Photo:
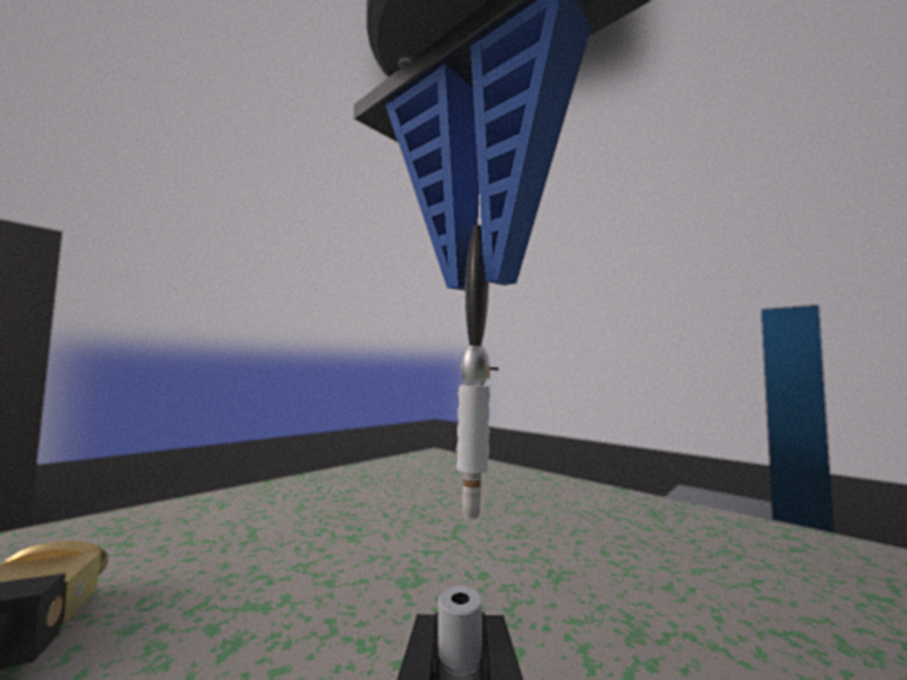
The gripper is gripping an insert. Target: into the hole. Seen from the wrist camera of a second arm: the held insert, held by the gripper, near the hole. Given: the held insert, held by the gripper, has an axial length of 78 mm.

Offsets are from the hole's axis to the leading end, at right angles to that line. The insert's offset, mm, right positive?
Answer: 2.9 mm
